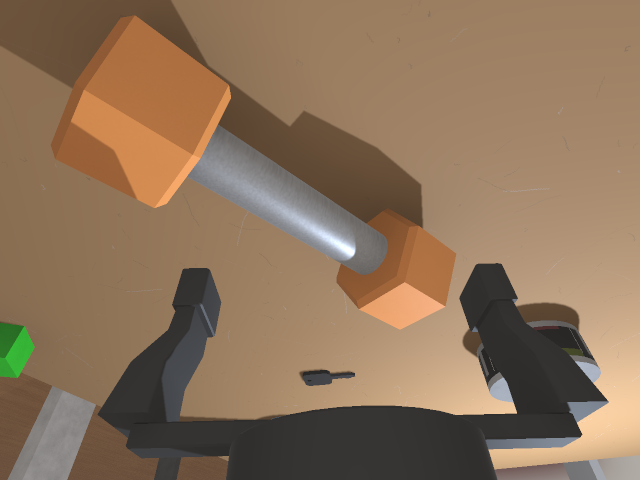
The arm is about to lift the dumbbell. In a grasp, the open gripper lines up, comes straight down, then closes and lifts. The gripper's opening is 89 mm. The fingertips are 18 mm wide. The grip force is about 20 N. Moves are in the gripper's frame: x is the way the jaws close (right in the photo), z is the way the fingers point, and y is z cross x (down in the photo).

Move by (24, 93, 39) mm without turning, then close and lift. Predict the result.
The fingers miss it, and close on air.

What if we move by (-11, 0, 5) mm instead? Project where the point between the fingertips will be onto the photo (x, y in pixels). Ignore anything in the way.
(310, 274)

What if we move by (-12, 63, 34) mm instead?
(311, 302)
